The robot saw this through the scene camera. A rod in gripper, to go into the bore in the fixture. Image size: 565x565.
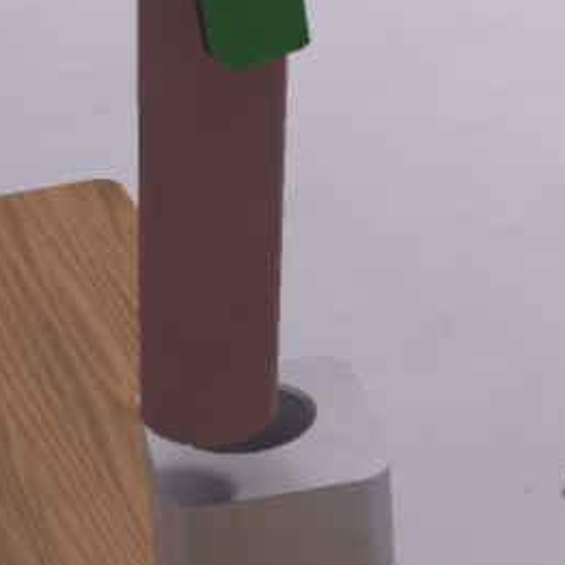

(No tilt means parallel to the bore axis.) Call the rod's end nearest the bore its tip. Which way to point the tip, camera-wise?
Toward the camera.
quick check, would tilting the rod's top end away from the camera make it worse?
no
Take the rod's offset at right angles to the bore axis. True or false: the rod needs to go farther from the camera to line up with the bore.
True
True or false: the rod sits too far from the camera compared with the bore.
False
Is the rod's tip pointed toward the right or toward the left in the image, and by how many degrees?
Toward the left, 5°
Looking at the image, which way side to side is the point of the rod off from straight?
Left
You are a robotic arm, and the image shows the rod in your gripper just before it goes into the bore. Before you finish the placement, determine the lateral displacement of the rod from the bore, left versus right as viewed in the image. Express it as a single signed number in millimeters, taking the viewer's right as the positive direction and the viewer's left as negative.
-7.8 mm
